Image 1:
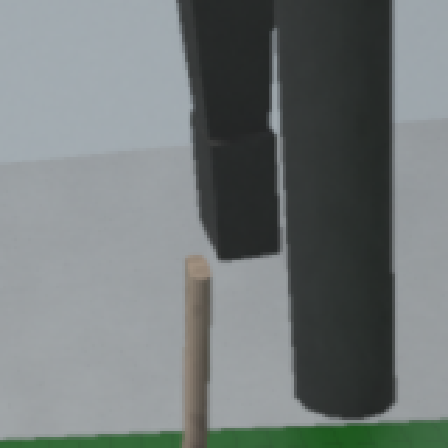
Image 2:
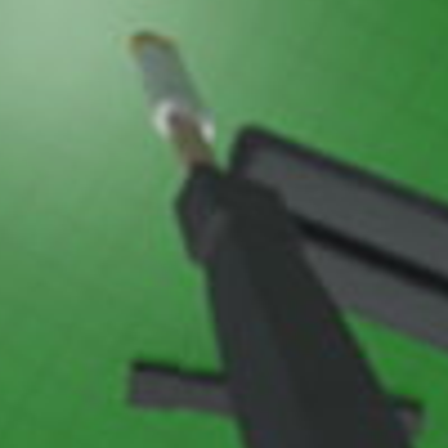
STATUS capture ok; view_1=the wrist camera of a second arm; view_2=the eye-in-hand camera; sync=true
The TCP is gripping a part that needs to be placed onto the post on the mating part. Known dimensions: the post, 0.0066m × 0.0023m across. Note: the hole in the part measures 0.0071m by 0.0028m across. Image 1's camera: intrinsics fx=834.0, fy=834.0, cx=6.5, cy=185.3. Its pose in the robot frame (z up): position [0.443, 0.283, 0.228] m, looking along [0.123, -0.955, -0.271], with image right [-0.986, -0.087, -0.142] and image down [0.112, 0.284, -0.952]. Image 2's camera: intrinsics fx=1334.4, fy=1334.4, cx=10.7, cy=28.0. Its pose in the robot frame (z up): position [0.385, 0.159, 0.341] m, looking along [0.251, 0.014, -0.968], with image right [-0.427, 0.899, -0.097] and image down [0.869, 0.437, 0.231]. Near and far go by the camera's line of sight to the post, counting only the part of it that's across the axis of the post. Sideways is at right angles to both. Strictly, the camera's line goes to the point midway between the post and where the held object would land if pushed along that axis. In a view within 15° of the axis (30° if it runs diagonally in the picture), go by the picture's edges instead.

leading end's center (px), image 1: (238, 236)
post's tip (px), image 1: (198, 266)
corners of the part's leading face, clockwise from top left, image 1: (198, 219), (255, 210), (283, 255), (219, 264)
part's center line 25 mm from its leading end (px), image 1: (223, 18)
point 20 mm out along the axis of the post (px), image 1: (202, 86)
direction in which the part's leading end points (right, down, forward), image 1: [0.17, 0.90, 0.40]
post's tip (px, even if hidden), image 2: (230, 240)
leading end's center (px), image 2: (225, 198)
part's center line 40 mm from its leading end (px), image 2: (304, 393)
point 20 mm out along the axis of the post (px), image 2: (254, 302)
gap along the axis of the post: 2.1 mm
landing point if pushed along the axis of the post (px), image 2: (223, 192)
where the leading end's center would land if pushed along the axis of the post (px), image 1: (237, 253)

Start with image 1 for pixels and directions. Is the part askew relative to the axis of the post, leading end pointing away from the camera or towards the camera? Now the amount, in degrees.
away, 7°

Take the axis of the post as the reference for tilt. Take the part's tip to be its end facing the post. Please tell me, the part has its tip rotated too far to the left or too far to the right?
Too far to the right.

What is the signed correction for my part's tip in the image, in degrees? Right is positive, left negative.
-5°

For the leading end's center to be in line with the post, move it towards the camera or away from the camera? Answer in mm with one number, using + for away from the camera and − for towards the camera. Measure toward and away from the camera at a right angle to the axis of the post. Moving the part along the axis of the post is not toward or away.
-4.1

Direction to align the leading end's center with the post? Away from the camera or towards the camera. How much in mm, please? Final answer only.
towards, 4.1 mm

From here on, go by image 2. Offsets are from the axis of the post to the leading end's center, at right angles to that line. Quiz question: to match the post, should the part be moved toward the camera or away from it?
Away from it
